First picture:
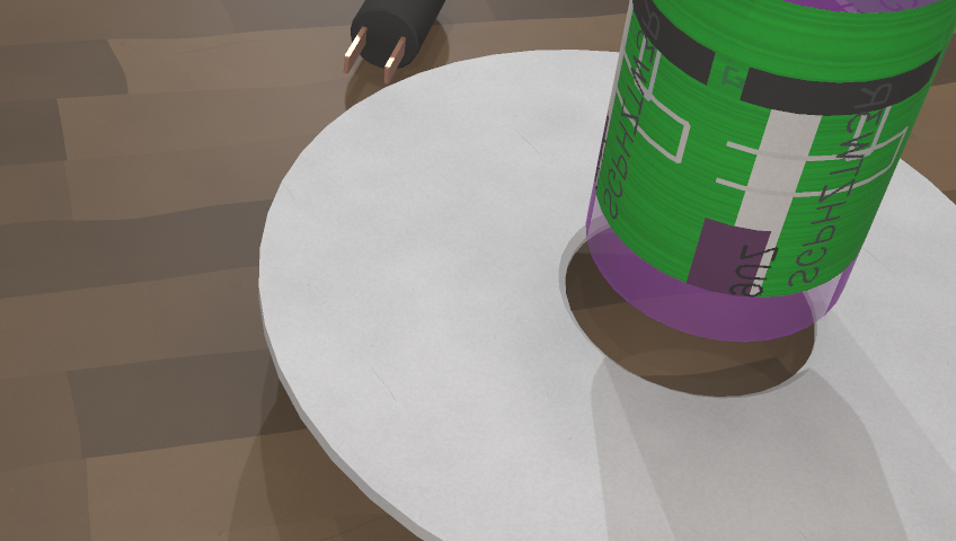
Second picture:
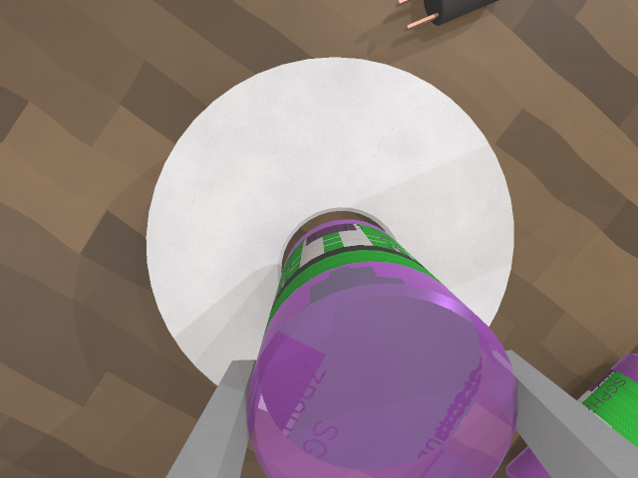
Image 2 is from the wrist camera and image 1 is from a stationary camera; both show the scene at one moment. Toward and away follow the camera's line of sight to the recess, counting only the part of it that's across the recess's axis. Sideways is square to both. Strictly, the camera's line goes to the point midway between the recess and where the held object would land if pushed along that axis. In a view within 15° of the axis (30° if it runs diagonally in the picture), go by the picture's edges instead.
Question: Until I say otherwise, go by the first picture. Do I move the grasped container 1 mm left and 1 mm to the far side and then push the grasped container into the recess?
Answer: No. Tilt the grasped container's back end 5° to the far side, pivoting on its leading end. Then make that move, and slide it straight in.
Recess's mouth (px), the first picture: [693, 293]
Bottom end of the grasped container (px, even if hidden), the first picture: [714, 245]
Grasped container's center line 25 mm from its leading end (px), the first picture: [739, 166]
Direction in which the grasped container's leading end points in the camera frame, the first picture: [-0.08, 0.67, 0.73]
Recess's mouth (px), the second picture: [340, 270]
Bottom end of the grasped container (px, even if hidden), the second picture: [345, 281]
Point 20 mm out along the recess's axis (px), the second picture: [347, 280]
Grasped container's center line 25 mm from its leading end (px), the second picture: [350, 297]
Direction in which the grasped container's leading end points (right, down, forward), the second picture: [-0.01, -0.17, 0.98]
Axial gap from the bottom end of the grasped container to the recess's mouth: 17 mm
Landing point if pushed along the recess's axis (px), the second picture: [340, 272]
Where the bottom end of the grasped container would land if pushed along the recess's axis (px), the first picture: [697, 296]
